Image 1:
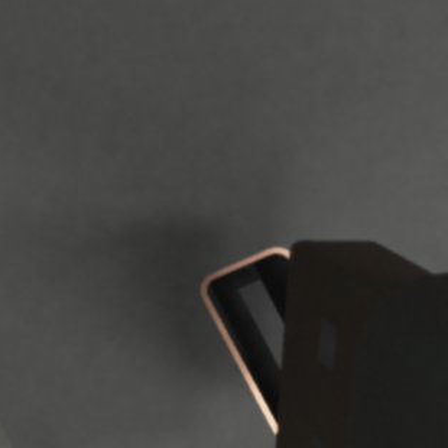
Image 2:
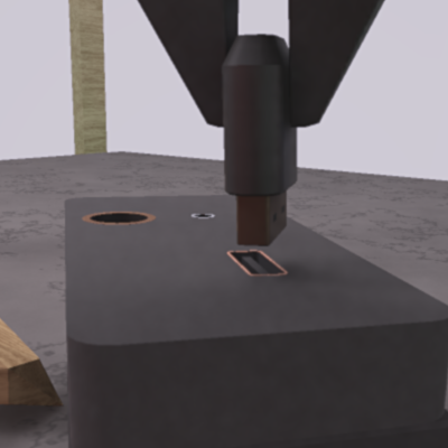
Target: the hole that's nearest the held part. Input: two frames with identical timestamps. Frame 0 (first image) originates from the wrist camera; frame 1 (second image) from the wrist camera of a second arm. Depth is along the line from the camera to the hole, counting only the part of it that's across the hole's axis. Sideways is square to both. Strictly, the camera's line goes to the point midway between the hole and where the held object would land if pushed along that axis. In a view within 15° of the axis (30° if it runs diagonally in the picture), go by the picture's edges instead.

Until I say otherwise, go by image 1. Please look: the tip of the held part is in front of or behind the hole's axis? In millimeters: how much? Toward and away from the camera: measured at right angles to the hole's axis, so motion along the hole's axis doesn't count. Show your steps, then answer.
Image 1: leading end at (324, 364), hole at (295, 366)
Image 2: leading end at (263, 235), hole at (255, 262)
Let g be the gap along the axis, d the offset away from image 1's camera, and s the offset downward in image 1
s ≈ -1.9 mm
In image 1 it looks 1.0 mm out along the axis: 0.67 g + 0.74 d + 0.01 s = 1.0
In image 2 it looks 6.1 mm out along the axis: 0.97 g + 0.2 d + 0.14 s = 6.1
Solving: g = 7.7 mm, d = -5.6 mm
Answer: 5.6 mm in front
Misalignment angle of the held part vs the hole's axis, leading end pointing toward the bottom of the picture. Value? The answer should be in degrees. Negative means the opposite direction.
2
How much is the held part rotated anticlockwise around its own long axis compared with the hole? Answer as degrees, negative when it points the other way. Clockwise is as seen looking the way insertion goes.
-28
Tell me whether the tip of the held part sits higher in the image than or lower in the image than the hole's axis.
Higher
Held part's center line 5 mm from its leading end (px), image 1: (371, 404)
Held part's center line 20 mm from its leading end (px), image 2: (262, 144)
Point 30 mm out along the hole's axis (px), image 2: (258, 132)
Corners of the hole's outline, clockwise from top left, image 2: (227, 252), (258, 250), (286, 273), (252, 275)
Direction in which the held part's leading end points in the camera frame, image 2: [0.01, 0.97, 0.25]
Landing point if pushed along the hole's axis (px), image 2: (262, 268)
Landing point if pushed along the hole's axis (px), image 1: (268, 313)
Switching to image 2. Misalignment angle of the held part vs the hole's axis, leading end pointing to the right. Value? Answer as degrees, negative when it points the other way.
2
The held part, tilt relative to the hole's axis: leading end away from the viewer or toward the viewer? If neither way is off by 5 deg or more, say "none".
none
